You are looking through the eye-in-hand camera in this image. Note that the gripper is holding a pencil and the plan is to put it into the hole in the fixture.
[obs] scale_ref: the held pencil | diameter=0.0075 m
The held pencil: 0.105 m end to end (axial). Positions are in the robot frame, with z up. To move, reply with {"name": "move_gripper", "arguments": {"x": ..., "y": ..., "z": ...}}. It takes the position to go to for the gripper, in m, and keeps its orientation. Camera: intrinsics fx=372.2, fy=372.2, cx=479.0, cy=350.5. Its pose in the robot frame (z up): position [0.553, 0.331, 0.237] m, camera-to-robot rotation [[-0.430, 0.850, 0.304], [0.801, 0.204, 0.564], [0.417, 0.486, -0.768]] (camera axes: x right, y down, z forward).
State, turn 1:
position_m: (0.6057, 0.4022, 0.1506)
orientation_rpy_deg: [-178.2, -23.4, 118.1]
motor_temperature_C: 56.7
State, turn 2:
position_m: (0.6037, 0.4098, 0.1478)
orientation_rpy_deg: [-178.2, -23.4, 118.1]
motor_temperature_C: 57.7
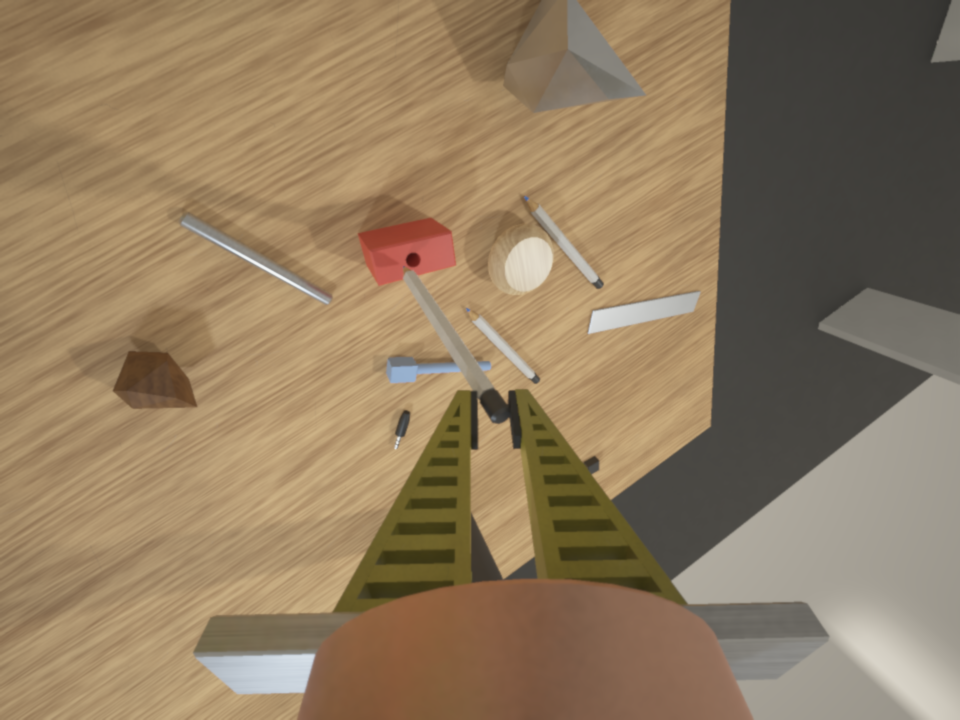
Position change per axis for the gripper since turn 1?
(-0.0020, 0.0076, -0.0028)

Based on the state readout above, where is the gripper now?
(0.6037, 0.4098, 0.1478)

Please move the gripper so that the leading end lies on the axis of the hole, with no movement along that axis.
{"name": "move_gripper", "arguments": {"x": 0.5993, "y": 0.4143, "z": 0.1478}}

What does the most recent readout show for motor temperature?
57.7 C
